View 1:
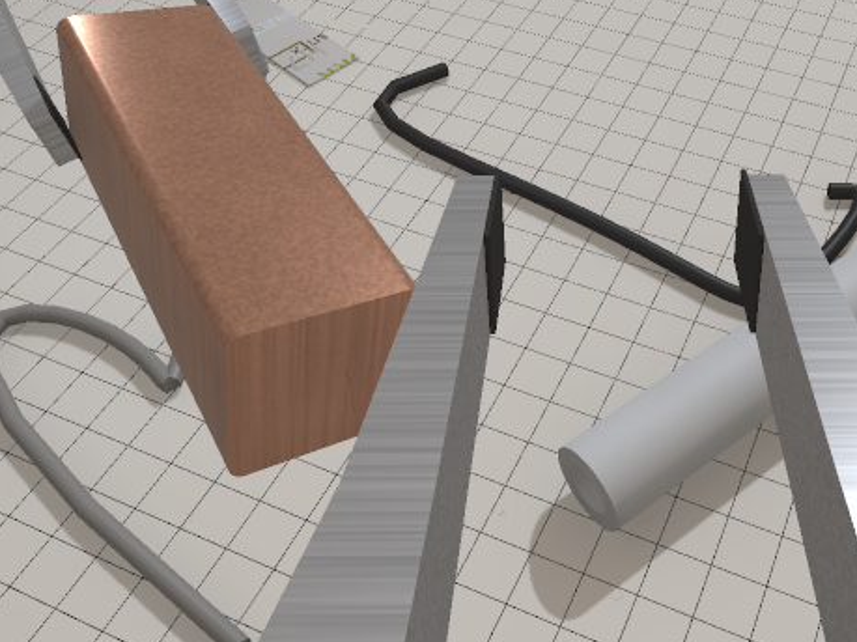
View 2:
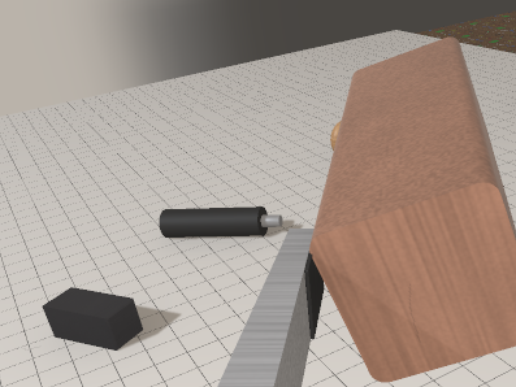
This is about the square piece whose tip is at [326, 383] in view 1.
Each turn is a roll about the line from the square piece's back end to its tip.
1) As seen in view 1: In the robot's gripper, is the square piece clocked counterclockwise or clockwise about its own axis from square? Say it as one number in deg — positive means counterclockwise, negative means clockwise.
-20
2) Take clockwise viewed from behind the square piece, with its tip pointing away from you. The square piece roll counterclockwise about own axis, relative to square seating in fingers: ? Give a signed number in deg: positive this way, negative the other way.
20
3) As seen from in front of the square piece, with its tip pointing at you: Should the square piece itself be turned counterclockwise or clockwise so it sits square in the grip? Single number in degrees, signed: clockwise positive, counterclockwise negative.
-20
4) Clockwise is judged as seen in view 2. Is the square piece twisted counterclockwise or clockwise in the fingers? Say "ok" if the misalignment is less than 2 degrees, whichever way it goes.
counterclockwise
